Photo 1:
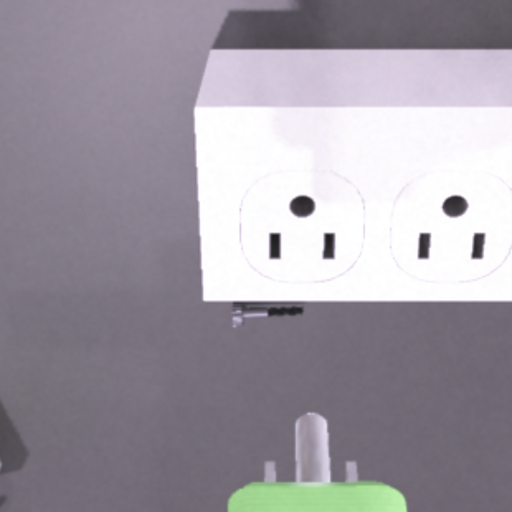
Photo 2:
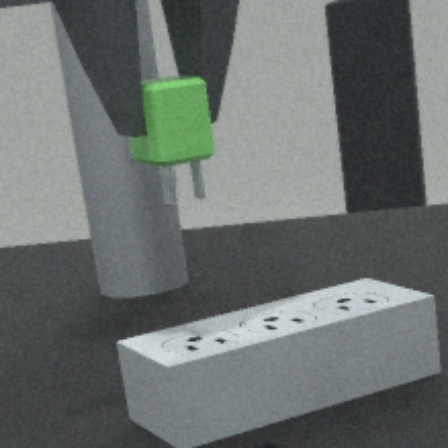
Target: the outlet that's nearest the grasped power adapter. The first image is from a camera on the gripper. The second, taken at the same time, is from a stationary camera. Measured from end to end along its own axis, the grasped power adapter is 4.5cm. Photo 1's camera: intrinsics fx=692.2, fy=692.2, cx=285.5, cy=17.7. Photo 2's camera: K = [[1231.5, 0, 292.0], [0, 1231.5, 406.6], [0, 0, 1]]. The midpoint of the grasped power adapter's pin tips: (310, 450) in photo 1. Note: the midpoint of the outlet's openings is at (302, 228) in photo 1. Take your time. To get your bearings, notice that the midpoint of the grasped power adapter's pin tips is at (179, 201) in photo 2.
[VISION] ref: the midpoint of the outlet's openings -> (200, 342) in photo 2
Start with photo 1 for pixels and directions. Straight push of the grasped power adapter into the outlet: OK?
Yes. It's lined up and straight, so guide it straight in.
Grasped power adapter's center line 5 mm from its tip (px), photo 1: (311, 481)
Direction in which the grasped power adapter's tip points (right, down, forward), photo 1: [0.00, -0.33, 0.94]
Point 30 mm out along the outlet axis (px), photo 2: (189, 267)
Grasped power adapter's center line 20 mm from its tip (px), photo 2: (171, 147)
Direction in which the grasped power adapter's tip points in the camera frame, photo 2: [0.12, 0.94, 0.32]
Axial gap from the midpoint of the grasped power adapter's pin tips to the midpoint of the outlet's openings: 56.0 mm
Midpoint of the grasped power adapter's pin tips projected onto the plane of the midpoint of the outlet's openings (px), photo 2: (200, 342)
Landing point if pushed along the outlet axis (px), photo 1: (302, 228)
